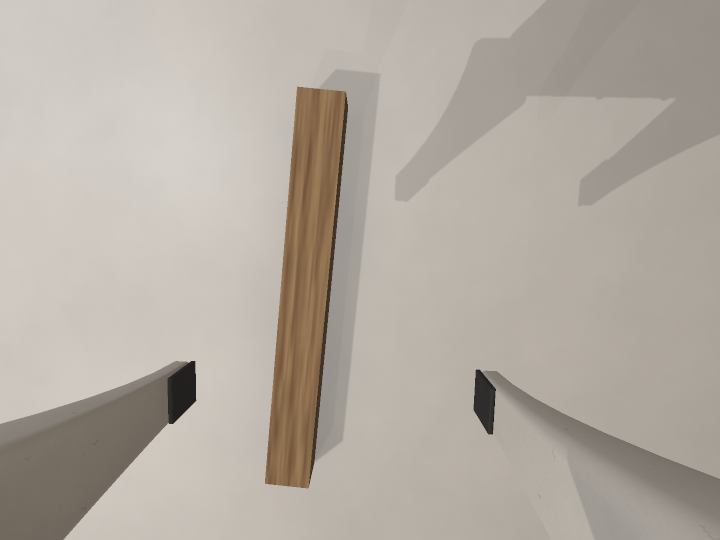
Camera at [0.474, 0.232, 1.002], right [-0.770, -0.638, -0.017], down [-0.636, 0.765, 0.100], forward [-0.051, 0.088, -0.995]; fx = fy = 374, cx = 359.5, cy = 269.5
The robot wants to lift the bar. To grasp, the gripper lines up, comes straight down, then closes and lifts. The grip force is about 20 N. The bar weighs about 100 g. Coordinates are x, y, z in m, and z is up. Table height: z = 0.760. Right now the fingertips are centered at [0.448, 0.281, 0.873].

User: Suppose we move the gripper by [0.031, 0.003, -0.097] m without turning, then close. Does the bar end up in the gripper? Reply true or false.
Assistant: true
